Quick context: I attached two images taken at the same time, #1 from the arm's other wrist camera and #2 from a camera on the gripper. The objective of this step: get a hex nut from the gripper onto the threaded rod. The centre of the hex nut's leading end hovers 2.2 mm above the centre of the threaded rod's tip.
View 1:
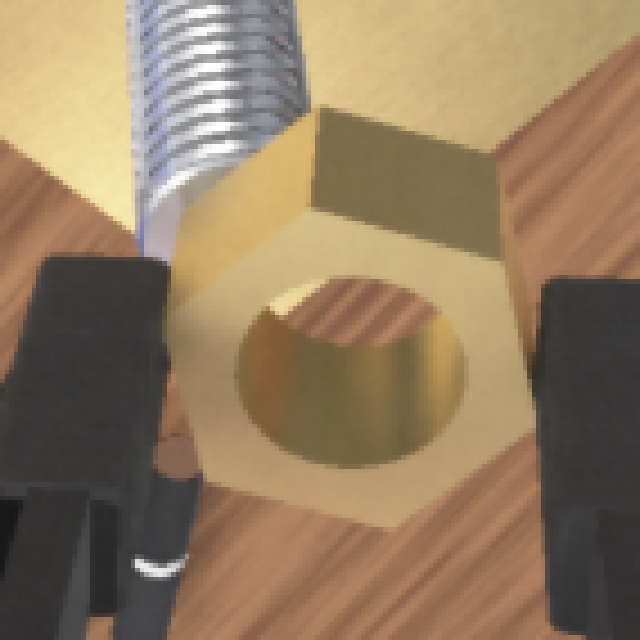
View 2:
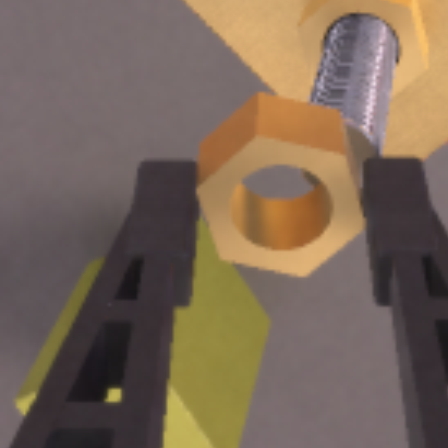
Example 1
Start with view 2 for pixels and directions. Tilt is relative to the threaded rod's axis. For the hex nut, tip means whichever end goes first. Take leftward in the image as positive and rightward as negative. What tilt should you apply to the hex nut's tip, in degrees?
-11°

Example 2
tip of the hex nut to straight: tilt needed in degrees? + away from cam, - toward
+3°

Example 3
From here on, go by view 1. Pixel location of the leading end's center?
[358, 257]

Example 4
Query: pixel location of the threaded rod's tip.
[233, 234]

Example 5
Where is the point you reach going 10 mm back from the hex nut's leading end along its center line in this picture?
[351, 371]

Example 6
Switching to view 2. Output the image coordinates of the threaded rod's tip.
[337, 158]

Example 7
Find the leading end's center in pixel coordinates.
[280, 159]

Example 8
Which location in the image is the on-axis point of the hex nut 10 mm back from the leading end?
[281, 207]

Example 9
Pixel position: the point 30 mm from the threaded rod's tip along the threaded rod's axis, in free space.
[307, 296]

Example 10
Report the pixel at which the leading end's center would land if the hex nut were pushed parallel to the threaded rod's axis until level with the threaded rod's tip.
[283, 151]

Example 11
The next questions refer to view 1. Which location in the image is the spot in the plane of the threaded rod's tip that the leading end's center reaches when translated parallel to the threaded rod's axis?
[353, 232]

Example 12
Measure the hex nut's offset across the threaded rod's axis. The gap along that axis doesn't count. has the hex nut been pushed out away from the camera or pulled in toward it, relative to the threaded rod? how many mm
pushed out away from the camera, 1.5 mm

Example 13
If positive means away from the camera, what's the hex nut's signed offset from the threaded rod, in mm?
+1.5 mm
